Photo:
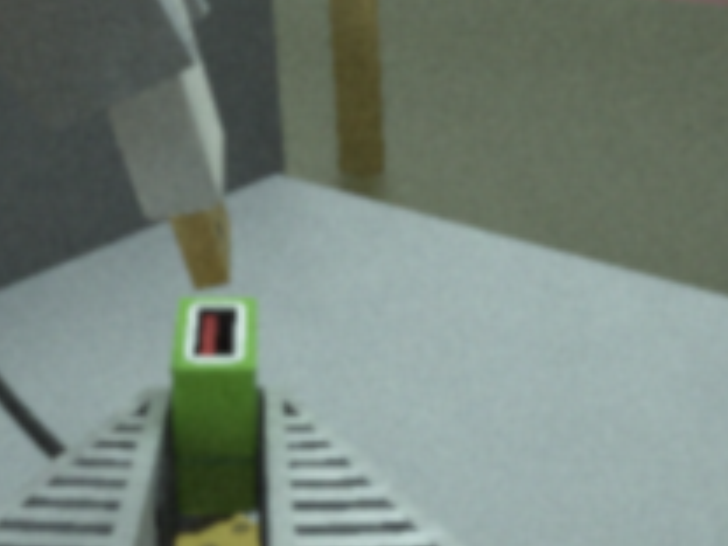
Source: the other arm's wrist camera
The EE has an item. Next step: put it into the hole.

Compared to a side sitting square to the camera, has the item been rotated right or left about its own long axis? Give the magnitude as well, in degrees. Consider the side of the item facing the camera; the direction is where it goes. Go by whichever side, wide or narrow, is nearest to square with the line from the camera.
left, 12°
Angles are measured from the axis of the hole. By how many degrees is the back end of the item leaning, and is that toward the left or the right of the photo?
14°, toward the left.
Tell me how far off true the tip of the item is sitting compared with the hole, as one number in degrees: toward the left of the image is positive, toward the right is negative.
-14°
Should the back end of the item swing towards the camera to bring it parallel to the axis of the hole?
no
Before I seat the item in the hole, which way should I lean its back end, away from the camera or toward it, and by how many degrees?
Away from the camera, by 12 degrees.
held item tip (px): [213, 256]
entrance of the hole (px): [215, 330]
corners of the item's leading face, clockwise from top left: [196, 230], [231, 223], [232, 285], [194, 292]
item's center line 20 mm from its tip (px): [167, 117]
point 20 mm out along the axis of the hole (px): [212, 182]
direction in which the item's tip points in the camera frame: [0.24, 0.83, 0.50]
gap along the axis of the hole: 10.3 mm
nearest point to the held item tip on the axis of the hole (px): [213, 257]
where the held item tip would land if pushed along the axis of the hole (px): [215, 330]
